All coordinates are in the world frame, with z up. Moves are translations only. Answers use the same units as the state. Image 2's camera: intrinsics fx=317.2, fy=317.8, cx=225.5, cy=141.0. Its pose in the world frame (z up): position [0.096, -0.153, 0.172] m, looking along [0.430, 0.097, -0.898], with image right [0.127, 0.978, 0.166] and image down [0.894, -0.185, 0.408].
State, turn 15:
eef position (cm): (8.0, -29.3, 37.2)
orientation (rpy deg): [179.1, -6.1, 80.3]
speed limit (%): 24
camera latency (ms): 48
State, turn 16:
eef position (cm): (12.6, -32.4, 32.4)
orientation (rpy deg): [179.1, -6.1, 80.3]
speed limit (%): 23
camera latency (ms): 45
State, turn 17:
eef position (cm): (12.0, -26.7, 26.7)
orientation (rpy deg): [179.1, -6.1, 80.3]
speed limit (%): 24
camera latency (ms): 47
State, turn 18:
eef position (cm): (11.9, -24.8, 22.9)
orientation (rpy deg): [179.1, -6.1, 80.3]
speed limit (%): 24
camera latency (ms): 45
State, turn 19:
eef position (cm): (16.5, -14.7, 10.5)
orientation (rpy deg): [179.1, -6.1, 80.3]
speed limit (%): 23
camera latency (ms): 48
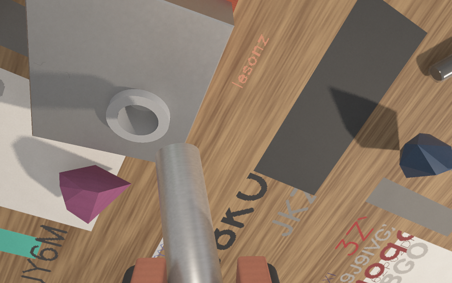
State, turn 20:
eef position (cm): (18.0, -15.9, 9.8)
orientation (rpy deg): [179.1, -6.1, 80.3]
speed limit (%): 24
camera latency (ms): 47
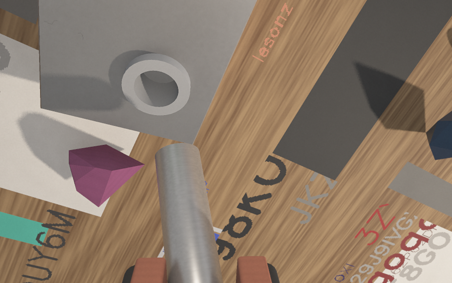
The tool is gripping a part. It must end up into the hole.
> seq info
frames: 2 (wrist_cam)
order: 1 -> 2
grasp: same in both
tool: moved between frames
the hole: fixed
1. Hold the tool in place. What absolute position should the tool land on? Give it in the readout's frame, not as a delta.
(18.0, -15.9, 9.8)
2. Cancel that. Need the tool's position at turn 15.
(8.0, -29.3, 37.2)
